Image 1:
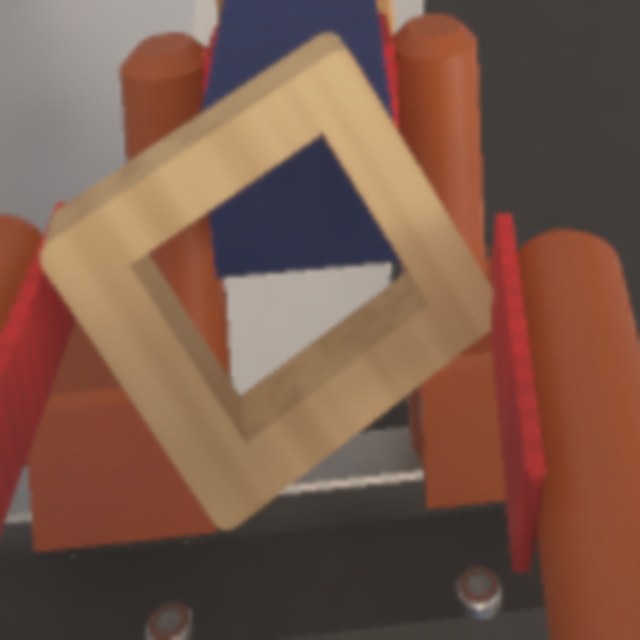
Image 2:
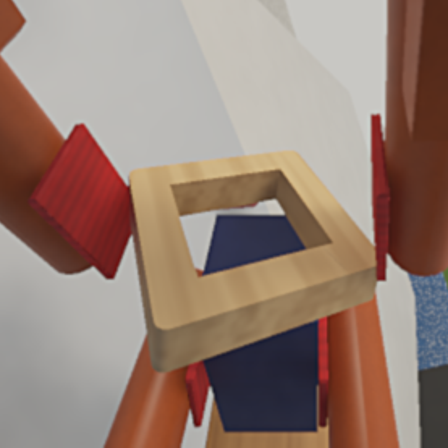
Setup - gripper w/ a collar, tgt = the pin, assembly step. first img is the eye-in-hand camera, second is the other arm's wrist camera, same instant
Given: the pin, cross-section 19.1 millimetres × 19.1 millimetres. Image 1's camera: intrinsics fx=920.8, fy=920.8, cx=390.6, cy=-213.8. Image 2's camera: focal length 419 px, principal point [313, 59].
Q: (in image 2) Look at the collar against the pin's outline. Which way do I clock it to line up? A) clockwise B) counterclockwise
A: A

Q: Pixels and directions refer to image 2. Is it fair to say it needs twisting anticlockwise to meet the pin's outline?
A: No

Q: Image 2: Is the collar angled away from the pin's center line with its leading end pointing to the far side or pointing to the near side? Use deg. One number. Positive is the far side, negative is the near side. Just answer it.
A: -12

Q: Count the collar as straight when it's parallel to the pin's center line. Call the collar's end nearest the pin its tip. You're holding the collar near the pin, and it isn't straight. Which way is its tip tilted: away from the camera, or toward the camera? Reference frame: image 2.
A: toward

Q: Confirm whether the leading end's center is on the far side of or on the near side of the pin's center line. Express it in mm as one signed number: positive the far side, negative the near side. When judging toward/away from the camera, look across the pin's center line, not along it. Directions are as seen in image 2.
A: -0.7

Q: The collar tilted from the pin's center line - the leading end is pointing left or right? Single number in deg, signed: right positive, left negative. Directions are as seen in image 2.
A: -12

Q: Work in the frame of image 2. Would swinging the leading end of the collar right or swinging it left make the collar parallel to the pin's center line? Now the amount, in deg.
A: 12° right

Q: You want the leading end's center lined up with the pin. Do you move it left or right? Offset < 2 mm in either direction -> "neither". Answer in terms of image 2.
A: right

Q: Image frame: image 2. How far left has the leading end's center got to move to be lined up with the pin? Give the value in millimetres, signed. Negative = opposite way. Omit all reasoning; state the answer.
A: -2.7

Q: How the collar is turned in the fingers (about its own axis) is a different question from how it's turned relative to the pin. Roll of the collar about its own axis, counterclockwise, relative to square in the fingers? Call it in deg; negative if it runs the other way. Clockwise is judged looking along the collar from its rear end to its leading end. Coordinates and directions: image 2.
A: 32
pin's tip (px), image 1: [302, 193]
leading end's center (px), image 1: [276, 249]
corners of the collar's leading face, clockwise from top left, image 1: [43, 216], [331, 26], [484, 279], [219, 481]
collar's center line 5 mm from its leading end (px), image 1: [282, 276]
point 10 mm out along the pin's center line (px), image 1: [301, 265]
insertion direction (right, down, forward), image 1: [-0.08, -0.25, 0.97]
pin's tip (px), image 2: [261, 262]
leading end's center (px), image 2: [242, 247]
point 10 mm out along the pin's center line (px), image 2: [257, 224]
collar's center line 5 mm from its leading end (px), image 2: [246, 221]
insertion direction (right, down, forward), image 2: [0.00, 0.85, 0.53]
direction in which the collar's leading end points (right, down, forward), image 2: [-0.16, 0.94, 0.30]
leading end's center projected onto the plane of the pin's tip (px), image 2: [245, 270]
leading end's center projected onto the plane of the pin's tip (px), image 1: [278, 206]
